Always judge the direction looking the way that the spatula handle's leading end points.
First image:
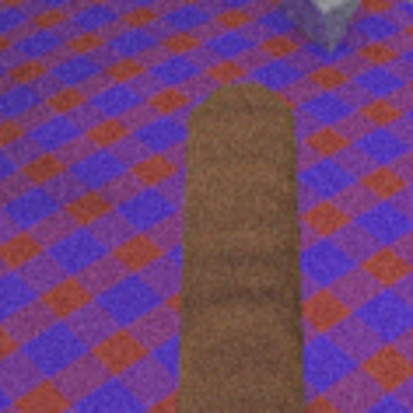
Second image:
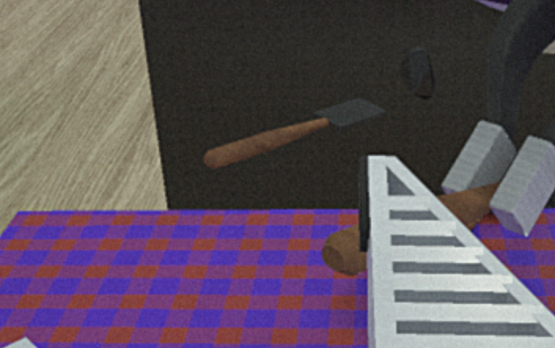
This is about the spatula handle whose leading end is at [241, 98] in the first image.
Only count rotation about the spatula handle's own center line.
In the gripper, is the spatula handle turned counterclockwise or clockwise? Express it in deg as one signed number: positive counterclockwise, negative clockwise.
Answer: 8

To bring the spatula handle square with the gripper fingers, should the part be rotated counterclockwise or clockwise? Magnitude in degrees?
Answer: clockwise, 8 deg
